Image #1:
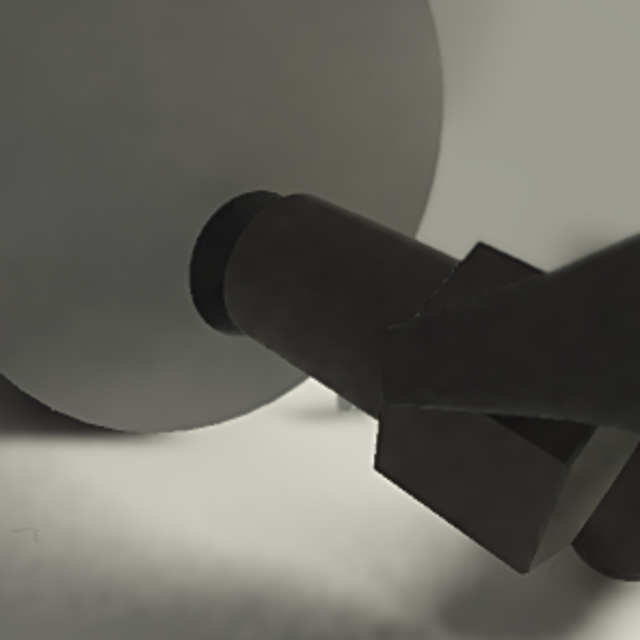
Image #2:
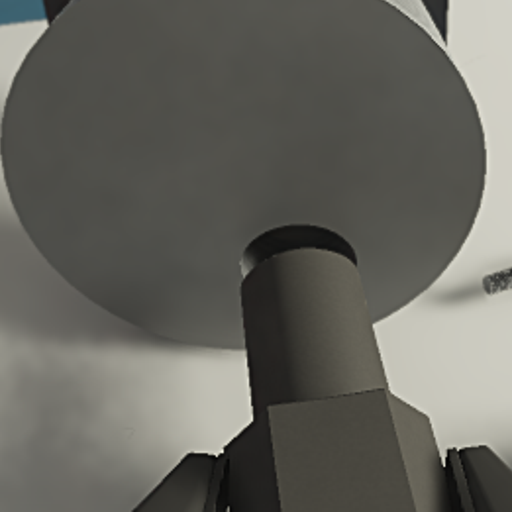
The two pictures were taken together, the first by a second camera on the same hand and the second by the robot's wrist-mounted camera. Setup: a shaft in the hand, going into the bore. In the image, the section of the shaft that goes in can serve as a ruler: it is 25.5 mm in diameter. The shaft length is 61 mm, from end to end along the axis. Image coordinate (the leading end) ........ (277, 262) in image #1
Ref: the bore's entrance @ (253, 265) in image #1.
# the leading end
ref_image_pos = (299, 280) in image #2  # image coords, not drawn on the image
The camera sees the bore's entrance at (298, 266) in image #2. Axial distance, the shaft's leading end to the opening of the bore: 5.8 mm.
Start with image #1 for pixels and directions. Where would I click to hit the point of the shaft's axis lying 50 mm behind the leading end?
(537, 409)
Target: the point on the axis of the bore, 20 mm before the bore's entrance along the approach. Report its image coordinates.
(332, 295)
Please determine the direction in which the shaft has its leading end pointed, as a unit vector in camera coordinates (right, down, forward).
[-0.71, -0.50, 0.50]
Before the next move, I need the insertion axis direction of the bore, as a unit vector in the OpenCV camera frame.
[-0.68, -0.40, 0.62]
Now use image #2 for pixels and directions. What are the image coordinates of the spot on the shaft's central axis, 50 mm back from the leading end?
(339, 500)
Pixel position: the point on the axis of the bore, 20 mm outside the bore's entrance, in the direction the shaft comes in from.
(300, 336)
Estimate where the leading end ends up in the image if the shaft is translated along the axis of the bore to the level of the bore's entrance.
(298, 261)
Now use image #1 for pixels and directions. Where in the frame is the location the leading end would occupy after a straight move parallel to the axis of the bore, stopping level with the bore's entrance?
(257, 255)
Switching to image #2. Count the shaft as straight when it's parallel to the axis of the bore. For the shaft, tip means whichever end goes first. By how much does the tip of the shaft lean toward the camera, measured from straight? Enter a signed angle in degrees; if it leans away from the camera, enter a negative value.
6°
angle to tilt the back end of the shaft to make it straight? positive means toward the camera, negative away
+6°
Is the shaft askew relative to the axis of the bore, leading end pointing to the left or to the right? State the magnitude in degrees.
left, 7 degrees
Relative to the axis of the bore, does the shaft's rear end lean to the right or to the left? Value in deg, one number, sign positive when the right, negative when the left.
7
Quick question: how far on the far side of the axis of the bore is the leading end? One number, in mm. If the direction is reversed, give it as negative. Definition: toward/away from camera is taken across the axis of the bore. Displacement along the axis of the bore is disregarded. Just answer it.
-2
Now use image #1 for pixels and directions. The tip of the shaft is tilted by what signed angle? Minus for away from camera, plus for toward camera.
+7°
